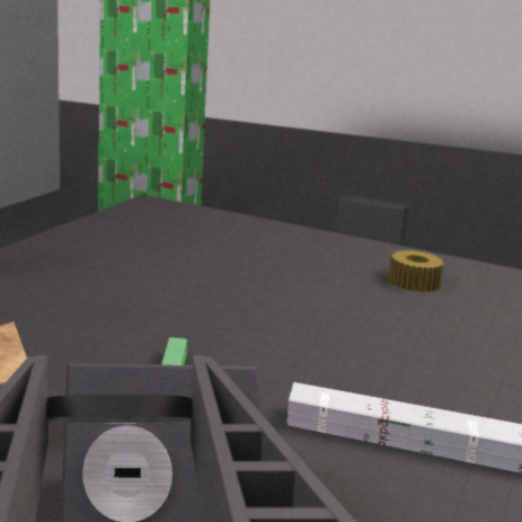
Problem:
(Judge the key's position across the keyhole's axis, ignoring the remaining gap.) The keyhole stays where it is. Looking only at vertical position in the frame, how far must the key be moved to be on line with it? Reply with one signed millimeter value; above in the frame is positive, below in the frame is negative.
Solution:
-13 mm
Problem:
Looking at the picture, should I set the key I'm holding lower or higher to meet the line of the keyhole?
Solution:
lower
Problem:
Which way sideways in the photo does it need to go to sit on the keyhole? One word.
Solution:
right
